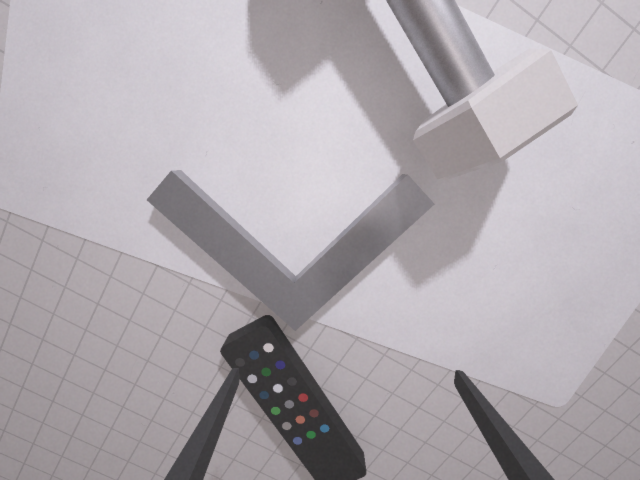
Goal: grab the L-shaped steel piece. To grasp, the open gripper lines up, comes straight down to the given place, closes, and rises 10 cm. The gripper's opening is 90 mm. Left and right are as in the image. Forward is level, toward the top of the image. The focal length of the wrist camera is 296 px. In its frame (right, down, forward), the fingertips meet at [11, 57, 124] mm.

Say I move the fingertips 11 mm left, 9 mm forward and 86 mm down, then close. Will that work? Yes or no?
No

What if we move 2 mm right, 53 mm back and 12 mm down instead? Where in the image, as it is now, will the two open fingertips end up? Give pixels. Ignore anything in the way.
[256, 447] and [436, 450]

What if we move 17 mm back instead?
[241, 407] and [450, 409]
